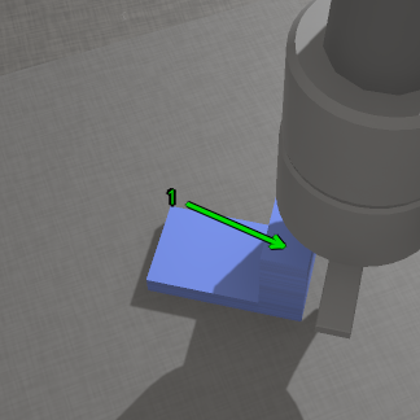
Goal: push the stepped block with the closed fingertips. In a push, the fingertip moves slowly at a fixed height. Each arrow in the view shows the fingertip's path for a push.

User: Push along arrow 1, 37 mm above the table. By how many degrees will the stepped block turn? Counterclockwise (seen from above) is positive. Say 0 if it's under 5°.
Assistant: 0
